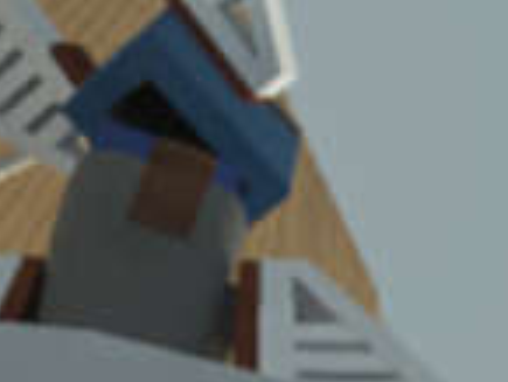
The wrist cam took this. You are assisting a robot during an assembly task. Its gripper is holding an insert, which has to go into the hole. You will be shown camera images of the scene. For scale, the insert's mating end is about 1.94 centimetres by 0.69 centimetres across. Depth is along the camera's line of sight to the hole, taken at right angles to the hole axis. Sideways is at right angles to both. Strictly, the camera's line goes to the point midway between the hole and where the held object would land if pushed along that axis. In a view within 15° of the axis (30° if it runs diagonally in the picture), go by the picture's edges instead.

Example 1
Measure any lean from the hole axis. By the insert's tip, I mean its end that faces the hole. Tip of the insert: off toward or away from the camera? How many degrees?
Toward, 2.0°
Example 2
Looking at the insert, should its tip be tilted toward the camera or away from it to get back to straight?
away
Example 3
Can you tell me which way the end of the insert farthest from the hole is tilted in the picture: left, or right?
Right
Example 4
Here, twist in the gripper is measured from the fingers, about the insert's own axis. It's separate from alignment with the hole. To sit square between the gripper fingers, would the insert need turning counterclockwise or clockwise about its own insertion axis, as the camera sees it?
Counterclockwise
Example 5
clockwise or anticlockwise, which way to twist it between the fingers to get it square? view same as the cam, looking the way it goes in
anticlockwise
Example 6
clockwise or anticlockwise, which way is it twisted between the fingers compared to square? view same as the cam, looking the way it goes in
clockwise
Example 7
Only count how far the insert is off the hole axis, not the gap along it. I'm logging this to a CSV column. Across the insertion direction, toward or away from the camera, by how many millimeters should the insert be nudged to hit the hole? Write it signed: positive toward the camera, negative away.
1.8
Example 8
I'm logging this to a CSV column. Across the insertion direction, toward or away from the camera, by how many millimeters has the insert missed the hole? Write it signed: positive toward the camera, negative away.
-1.8
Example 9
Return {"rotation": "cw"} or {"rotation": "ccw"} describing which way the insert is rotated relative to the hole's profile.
{"rotation": "ccw"}
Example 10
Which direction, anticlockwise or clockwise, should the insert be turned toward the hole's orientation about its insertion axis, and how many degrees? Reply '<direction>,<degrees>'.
clockwise,28.1
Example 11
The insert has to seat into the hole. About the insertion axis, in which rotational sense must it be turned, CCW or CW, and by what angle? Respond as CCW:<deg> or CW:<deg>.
CW:28.1
